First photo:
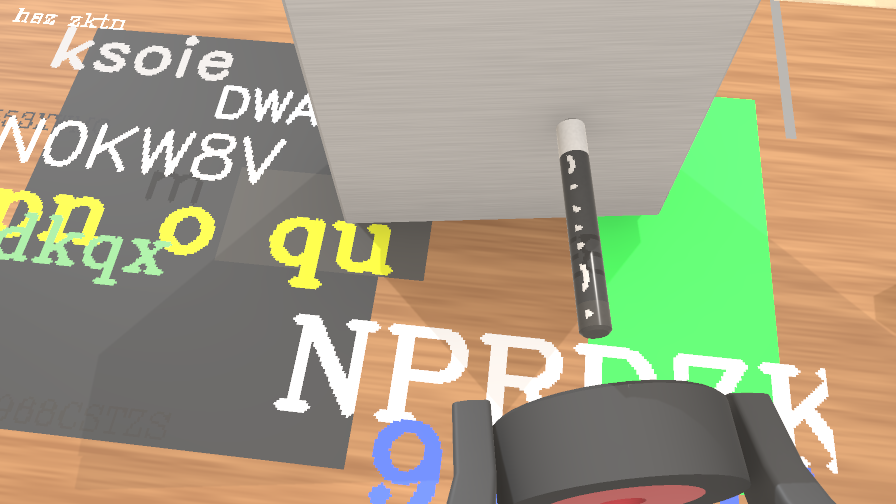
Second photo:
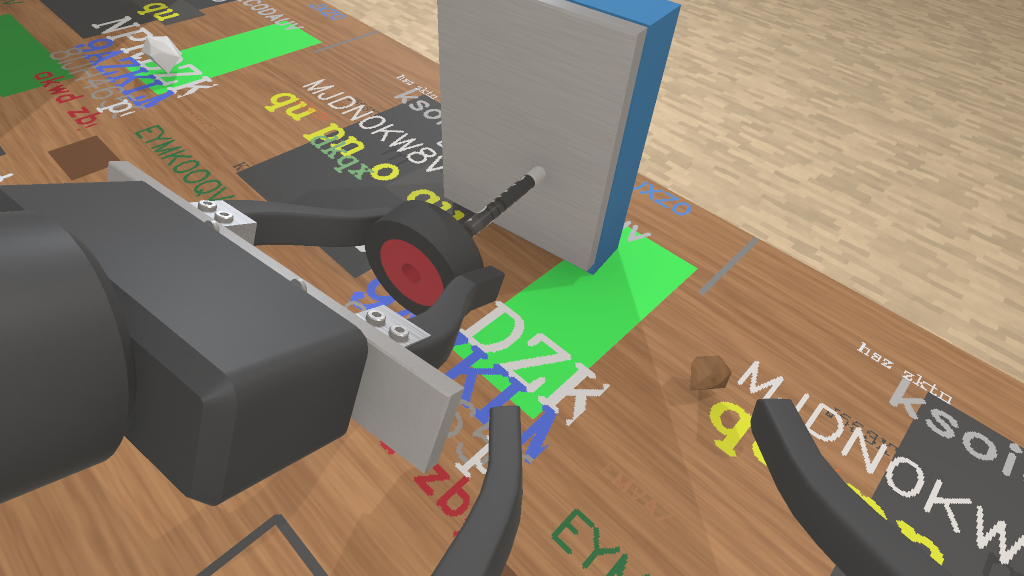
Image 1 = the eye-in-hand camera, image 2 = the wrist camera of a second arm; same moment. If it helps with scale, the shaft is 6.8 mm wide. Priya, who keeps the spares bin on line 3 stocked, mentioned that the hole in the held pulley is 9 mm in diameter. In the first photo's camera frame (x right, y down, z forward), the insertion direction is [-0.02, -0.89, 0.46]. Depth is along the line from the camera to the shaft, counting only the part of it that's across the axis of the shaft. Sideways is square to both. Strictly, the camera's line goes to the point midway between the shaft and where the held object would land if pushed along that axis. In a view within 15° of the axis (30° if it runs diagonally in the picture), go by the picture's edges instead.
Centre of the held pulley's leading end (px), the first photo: (605, 418)
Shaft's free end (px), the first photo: (596, 334)
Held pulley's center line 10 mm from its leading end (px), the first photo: (615, 471)
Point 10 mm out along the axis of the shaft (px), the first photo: (601, 381)
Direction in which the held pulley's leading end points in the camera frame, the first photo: [-0.08, -0.87, 0.48]
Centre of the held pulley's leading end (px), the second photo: (437, 250)
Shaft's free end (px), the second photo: (467, 231)
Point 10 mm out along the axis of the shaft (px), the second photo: (451, 244)
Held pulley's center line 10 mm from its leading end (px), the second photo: (421, 265)
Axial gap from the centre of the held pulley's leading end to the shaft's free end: 17.7 mm
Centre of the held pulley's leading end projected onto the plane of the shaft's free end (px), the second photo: (466, 227)
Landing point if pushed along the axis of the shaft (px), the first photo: (594, 331)

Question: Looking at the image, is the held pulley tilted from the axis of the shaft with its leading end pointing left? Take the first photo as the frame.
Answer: Yes

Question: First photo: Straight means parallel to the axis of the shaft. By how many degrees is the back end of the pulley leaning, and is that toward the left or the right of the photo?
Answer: 4°, toward the right.

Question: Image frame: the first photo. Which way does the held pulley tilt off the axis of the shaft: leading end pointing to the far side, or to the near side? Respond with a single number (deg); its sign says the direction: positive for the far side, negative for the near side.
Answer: +1

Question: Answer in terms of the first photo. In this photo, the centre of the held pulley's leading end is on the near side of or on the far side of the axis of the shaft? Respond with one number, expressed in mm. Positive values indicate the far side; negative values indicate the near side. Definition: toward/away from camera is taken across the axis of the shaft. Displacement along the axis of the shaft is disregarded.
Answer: -1.8

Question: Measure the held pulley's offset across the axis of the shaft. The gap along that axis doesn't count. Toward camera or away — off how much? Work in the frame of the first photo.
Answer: 1.8 mm toward the camera.
